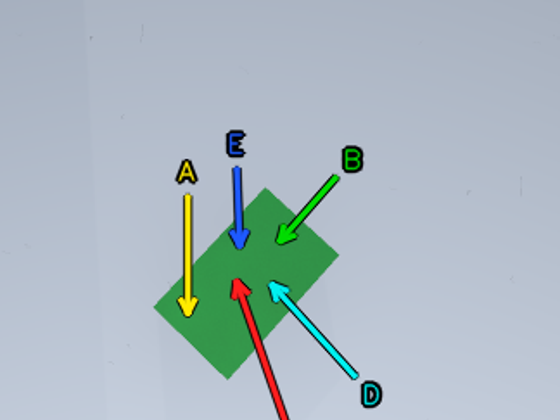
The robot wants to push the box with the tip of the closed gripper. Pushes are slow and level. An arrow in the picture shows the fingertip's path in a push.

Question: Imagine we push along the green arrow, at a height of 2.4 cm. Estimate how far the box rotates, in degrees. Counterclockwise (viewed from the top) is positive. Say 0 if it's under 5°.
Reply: 0
